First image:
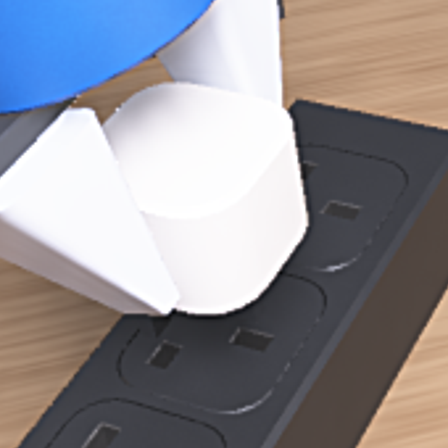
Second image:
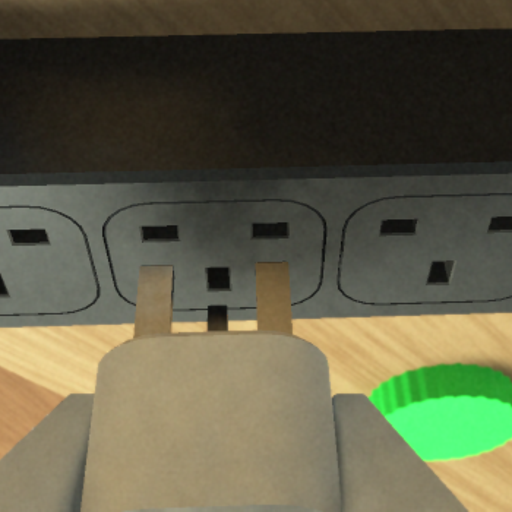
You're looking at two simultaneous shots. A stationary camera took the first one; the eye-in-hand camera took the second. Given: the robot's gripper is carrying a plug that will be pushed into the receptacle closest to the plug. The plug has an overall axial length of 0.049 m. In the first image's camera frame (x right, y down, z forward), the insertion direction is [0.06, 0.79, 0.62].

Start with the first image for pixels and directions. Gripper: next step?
It's lined up and straight, so slide it straight in.
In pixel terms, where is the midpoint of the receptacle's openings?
[223, 331]
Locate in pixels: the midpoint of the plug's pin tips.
[217, 306]
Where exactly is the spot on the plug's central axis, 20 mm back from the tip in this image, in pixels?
[202, 242]
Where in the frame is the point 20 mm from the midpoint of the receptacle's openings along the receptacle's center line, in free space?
[209, 269]
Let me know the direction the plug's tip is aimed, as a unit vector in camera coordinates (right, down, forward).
[0.06, 0.79, 0.62]
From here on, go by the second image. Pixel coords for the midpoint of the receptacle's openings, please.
[217, 259]
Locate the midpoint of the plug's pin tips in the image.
[216, 294]
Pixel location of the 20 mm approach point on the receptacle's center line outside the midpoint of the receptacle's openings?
[216, 348]
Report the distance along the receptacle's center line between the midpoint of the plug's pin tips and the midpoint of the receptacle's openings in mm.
8.4 mm
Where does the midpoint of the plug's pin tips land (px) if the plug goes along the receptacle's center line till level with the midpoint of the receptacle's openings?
[217, 259]
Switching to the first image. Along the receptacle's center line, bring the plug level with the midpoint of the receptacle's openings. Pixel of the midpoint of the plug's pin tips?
[223, 331]
